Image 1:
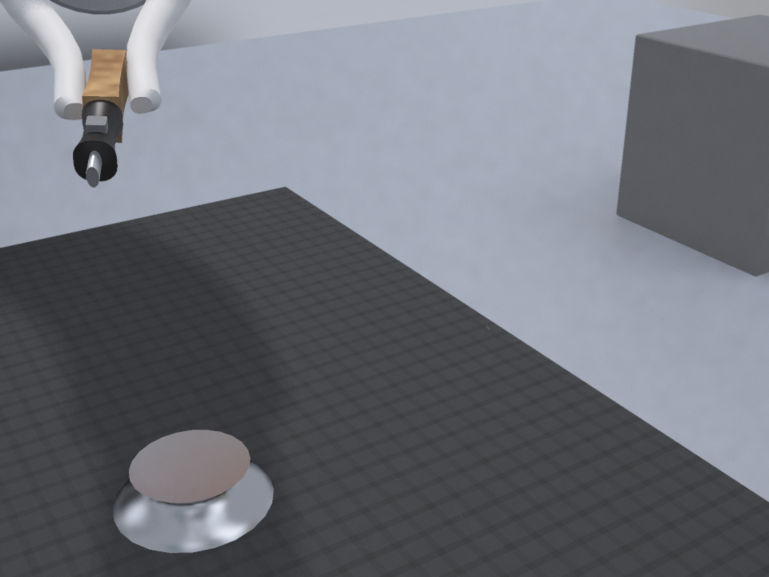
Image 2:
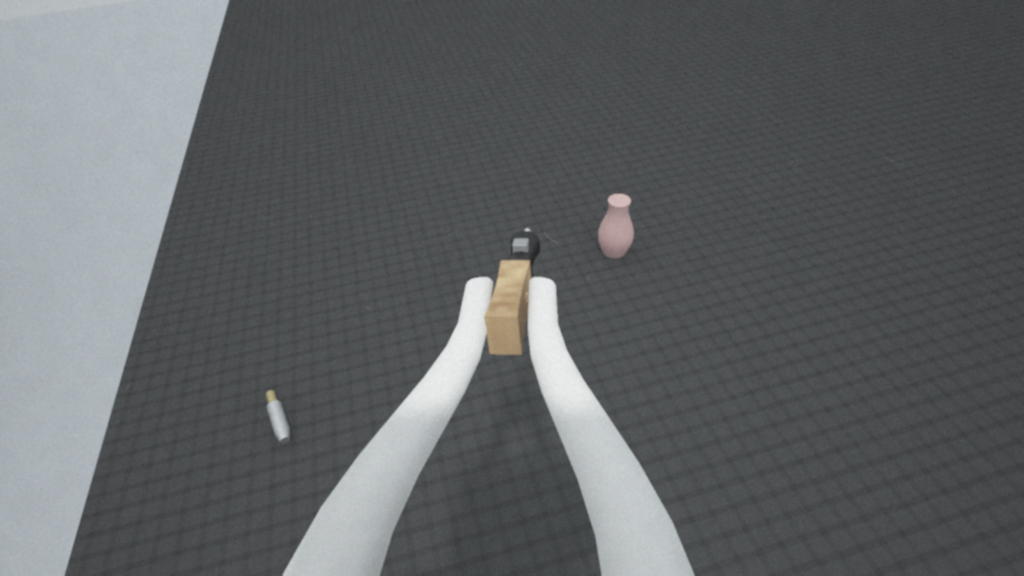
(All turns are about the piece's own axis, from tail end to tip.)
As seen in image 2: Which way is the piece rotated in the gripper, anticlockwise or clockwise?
anticlockwise
